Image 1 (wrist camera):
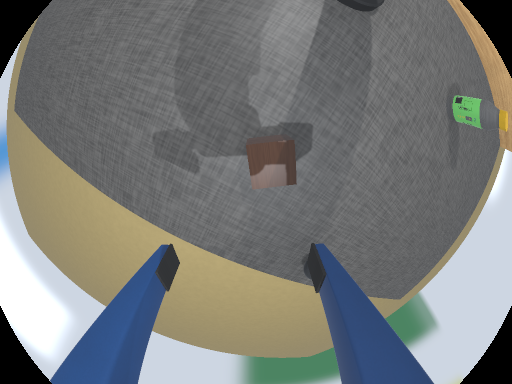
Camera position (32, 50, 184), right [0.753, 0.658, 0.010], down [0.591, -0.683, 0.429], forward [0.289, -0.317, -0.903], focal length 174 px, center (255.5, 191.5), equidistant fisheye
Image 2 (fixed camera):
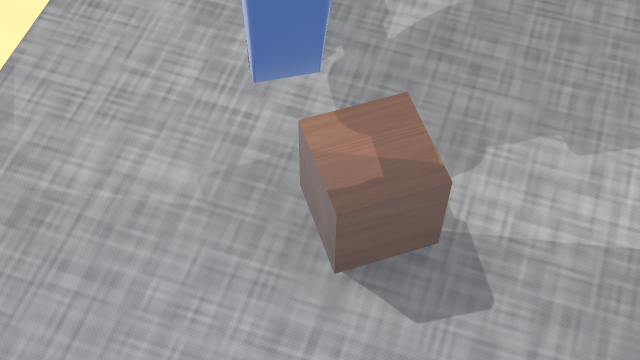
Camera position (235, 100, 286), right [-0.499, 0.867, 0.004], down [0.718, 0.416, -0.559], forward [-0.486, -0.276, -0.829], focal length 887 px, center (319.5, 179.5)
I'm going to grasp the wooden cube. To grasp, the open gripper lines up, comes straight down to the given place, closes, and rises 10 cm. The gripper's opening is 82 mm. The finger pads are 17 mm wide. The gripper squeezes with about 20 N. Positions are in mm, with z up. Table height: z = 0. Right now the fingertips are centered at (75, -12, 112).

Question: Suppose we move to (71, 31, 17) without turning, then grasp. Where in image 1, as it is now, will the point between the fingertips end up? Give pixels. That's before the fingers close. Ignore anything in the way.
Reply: (271, 156)

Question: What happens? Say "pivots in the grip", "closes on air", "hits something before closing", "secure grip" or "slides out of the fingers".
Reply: secure grip
